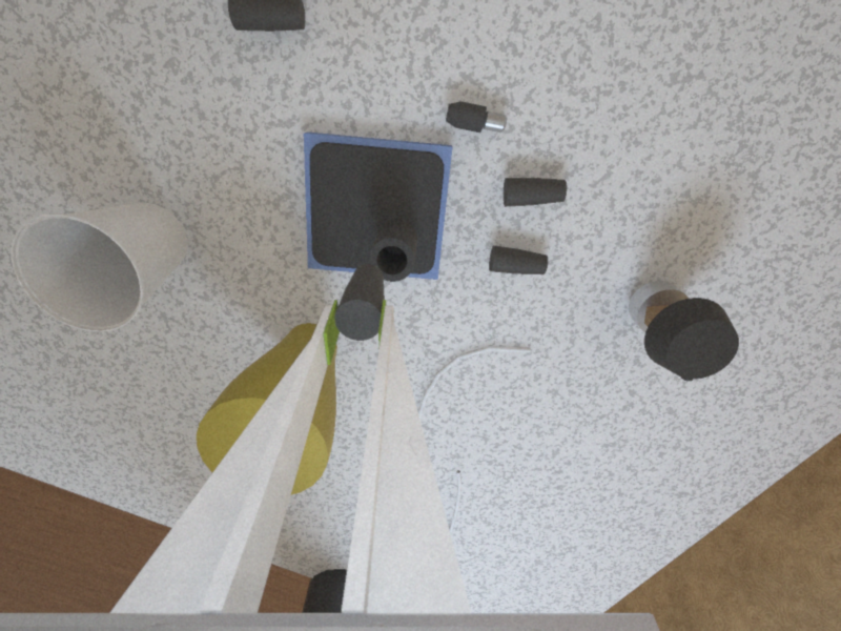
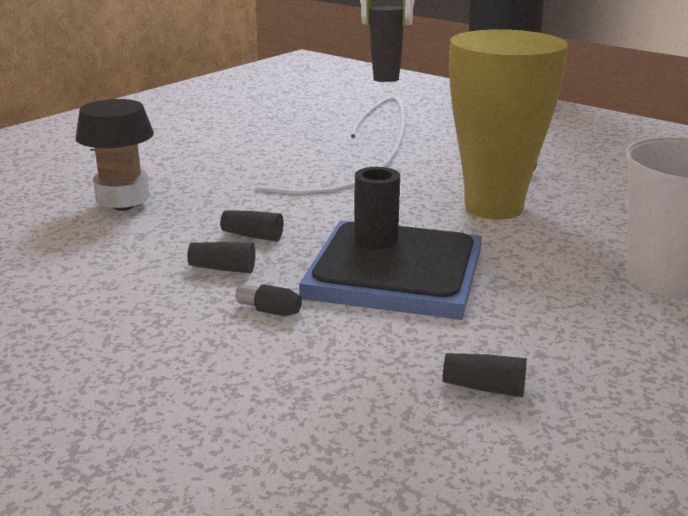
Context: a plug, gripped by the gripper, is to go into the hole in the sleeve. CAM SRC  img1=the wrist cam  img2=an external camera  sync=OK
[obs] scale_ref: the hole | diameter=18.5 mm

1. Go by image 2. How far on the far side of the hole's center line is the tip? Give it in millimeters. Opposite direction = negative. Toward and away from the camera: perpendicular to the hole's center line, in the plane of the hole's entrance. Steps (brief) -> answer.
Image 2: tip at (386, 79), hole at (377, 174)
Image 1: tip at (368, 277), hole at (392, 260)
Let g be the gap along the axis, d the offset away from image 2's camera, and s the offset to the right in image 2
s ≈ 3.9 mm
In image 2 it looks 52.5 mm out along the axis: 0.93 g + 0.36 d = 52.5
In image 1 it looks 10.3 mm out along the axis: 0.35 g + 0.87 d + 0.34 s = 10.3
Solving: g = 62.1 mm, d = -14.7 mm
Answer: -14.7
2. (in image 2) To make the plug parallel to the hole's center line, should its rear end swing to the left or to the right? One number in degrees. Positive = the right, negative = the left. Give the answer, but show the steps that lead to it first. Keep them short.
Tip at (386, 79)
30 mm back along its center line: (386, 24)
If it were straight, that would be at (387, 24)
The difference has a component of 0.8 px to the left
At about 1.85 px/mm, that's 0.8 / 1.85 = 0.4 mm
Its rear end leans asin(0.4 / 30) = 1° that way, so its tip points to the right
Answer: 1
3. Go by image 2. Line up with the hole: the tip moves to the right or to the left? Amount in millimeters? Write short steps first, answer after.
Tip at (386, 79), hole at (377, 174)
Gap along the axis ≈ 61.9 mm
Pushed straight in, it lands at (383, 183)
Its miss has a component of 6.5 px to the right
Scale that way ≈ 1.68 px/mm
Offset = 6.5 / 1.68 = 3.9 mm
Answer: 3.9 mm left
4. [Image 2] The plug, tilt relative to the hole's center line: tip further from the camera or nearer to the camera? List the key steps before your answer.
If it were straight, the plug would be seen about 75° from end-on
It's seen about 79° from end-on
Its rear end leans 79 - 75 = 4° further from the camera, so its tip points nearer to the camera
Answer: Nearer
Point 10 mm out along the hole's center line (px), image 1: (390, 266)
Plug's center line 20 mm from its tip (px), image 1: (363, 298)
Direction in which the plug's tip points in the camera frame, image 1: [0.00, -0.51, 0.86]
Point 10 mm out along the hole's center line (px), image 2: (377, 159)
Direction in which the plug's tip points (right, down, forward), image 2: [0.01, 0.92, 0.38]
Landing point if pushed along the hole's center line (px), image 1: (381, 238)
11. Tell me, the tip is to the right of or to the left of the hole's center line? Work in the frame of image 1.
Left
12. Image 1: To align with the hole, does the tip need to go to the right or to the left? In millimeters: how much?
9.4 mm right
